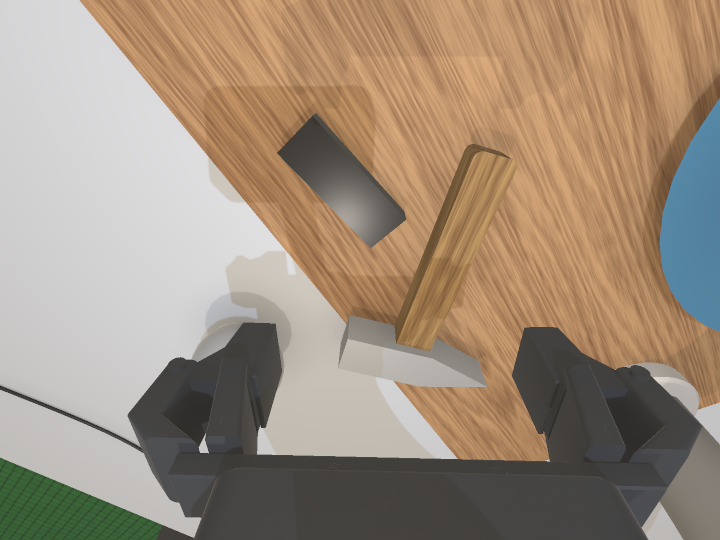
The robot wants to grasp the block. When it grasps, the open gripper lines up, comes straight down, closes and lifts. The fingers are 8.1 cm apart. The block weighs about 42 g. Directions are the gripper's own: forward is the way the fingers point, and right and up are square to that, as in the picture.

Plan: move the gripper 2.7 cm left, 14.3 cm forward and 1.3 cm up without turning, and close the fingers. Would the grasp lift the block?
Yes.
